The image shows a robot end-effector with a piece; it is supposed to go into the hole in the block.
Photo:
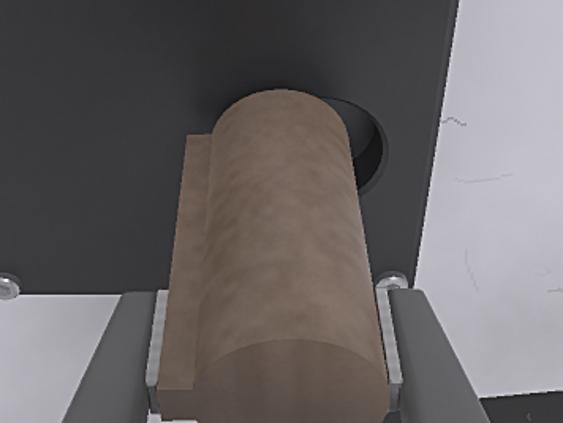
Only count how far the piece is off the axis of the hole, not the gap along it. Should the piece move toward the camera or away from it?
away
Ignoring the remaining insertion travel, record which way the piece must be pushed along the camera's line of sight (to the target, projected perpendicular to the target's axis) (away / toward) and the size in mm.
Away, 7 mm
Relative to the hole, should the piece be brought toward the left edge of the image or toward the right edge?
It should be brought toward the right edge.
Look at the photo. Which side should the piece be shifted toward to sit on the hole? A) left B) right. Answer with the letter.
B
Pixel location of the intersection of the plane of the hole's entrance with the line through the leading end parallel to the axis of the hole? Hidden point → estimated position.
(278, 126)
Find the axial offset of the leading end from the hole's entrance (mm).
6 mm
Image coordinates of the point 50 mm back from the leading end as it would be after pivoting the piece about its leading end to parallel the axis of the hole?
(288, 398)
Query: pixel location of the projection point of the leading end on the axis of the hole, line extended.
(318, 178)
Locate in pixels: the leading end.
(279, 147)
